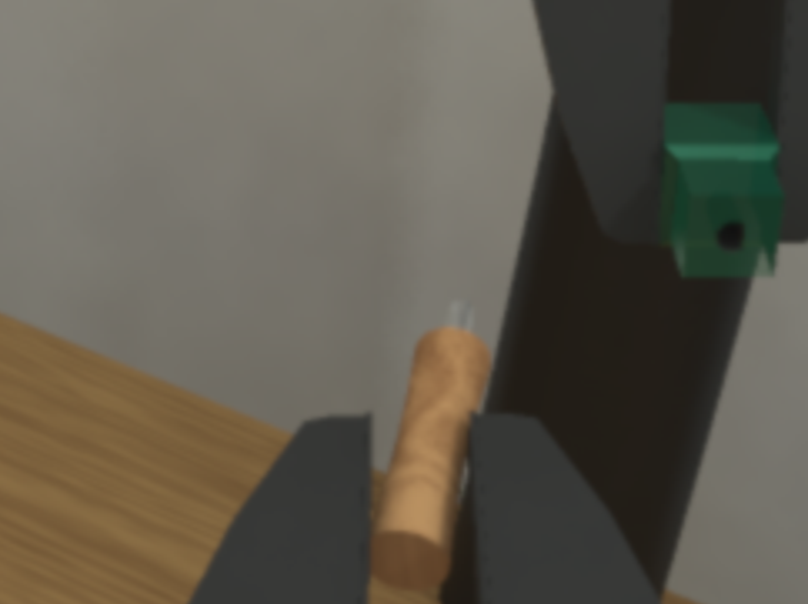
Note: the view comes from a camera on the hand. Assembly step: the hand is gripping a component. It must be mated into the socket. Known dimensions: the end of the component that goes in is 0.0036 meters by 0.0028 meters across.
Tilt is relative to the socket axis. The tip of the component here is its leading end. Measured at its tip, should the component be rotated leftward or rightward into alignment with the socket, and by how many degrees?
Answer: Leftward, 13°
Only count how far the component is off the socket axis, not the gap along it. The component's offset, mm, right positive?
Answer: -33.7 mm
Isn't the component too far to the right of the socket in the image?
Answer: No
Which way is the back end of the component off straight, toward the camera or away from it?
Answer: Away from the camera, by 7°.
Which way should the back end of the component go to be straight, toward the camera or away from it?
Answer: Toward the camera, by 7°.
